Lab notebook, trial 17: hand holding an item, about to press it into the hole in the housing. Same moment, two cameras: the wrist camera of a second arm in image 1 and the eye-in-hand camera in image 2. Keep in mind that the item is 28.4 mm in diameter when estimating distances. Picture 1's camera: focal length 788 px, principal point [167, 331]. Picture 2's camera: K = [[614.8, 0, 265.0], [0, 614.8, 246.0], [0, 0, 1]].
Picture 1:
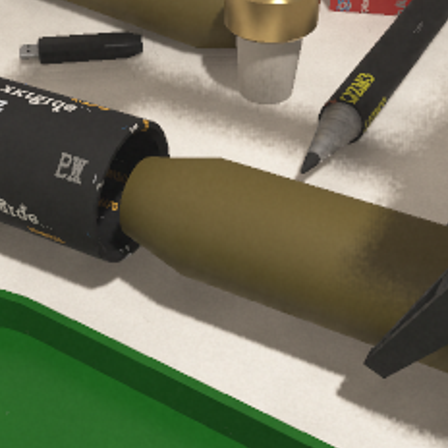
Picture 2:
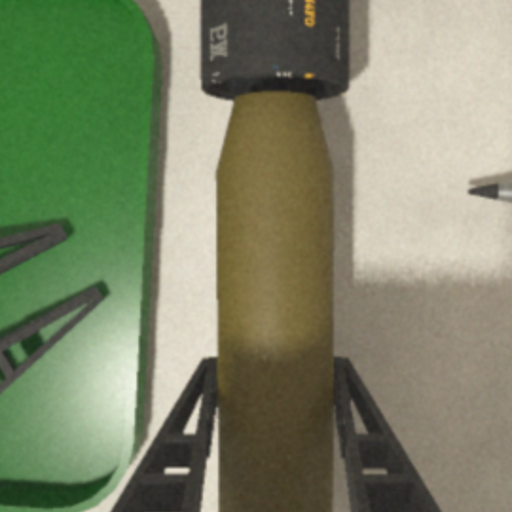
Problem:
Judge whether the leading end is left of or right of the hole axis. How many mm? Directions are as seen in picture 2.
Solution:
0 mm
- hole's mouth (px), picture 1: [134, 193]
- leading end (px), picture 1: [141, 196]
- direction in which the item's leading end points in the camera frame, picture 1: [-0.87, -0.35, 0.36]
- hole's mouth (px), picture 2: [275, 91]
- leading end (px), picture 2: [274, 99]
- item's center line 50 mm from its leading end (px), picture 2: [275, 308]
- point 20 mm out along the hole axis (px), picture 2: [275, 175]
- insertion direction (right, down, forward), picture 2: [0.00, -1.00, -0.06]
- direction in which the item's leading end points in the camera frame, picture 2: [0.00, -1.00, -0.06]
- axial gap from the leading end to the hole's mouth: 2 mm
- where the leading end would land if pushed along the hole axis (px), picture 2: [274, 91]
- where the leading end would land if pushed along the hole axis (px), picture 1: [134, 194]
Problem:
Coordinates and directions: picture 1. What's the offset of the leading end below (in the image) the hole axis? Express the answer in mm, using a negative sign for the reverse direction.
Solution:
0
